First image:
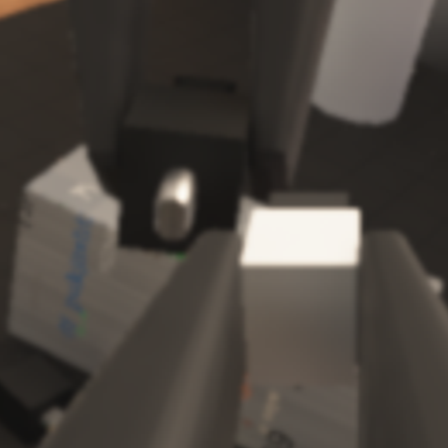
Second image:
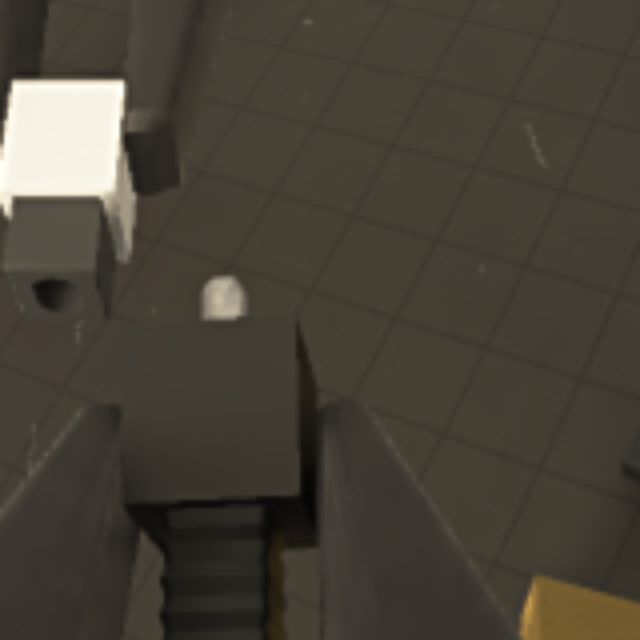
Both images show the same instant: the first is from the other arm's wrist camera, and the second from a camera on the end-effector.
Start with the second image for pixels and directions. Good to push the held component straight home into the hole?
No. Tilt the held component's tail end 2 deg left, pivoting on its tip. Twist it 8 deg clockwise, as seen from its tail end. Shift the held component 18.9 mm left and 5.2 mm away from the camera. Then slide it straight in.

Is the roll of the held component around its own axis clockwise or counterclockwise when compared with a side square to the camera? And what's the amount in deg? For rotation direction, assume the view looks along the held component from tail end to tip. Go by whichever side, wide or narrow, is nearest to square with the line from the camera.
10 deg counterclockwise

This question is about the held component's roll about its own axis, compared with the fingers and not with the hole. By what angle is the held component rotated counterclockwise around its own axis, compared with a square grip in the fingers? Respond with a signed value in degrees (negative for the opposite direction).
+8

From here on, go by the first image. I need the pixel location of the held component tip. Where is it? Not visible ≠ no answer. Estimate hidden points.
(171, 218)

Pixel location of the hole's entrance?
(310, 238)

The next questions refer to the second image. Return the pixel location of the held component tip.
(226, 290)

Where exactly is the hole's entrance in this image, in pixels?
(58, 296)

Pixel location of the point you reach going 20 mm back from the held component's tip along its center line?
(226, 461)

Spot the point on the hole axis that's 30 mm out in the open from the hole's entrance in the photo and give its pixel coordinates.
(33, 551)

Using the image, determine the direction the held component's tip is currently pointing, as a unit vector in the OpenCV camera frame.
[0.00, -0.90, 0.43]

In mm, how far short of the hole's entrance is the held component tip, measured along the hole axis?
0.2 mm

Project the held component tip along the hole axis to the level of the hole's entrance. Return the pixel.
(226, 289)

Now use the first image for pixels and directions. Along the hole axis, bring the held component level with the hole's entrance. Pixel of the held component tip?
(171, 219)

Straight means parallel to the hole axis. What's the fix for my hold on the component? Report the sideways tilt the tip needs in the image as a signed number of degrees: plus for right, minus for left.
-2°
